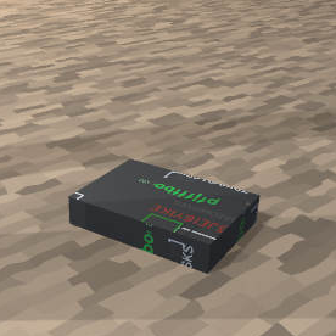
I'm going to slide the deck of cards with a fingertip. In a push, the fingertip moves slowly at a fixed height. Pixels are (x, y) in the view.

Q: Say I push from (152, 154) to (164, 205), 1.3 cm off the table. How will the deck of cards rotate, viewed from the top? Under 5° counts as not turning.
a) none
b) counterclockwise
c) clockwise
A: b
